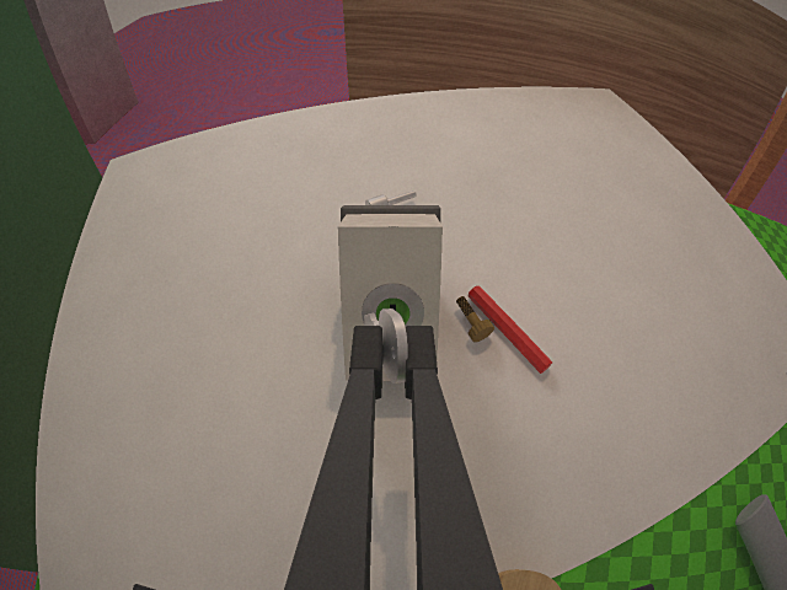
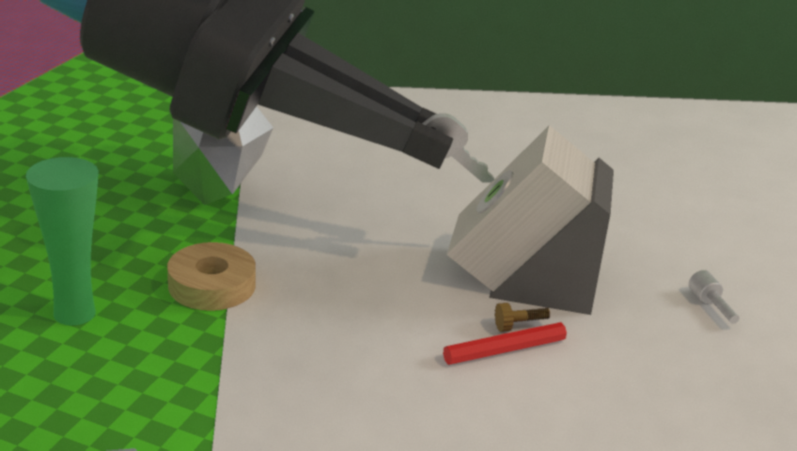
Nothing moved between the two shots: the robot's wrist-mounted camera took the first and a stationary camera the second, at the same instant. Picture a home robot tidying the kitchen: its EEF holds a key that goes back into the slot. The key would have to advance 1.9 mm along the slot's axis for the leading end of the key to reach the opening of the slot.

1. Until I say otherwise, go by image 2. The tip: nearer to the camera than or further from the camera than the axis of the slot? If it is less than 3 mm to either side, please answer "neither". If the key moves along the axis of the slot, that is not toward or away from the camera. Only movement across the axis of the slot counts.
Further
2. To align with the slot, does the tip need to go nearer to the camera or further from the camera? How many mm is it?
Nearer, 11 mm
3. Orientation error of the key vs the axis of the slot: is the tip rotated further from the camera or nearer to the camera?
Further
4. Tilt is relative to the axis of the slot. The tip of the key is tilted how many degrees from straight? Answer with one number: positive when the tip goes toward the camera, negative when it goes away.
-18.7°
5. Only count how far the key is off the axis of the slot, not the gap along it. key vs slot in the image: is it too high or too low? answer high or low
high
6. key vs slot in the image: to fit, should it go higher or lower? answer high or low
low
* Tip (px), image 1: (366, 317)
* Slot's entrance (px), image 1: (392, 313)
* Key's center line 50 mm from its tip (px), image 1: (401, 355)
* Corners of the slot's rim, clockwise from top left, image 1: (389, 303), (396, 303), (395, 323), (390, 323)
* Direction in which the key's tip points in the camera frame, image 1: [-0.28, -0.19, 0.94]
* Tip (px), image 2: (492, 180)
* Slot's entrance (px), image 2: (494, 191)
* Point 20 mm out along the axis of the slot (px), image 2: (464, 166)
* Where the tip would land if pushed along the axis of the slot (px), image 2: (495, 182)
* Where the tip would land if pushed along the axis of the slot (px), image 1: (367, 316)
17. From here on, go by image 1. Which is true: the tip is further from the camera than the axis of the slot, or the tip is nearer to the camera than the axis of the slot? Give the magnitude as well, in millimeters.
Further, 2 mm
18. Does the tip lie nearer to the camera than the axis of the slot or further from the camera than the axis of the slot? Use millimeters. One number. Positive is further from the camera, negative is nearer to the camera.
2
